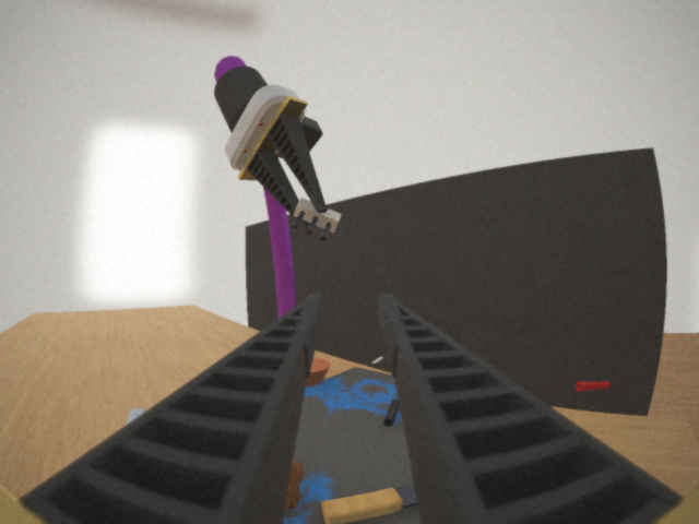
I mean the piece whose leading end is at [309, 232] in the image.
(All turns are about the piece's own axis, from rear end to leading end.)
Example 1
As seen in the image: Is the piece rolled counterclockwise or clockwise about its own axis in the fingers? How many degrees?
Counterclockwise, 15°

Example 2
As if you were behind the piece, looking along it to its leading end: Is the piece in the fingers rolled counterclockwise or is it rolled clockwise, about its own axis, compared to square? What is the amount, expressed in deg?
Clockwise, 15°

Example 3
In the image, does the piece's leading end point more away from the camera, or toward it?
Toward
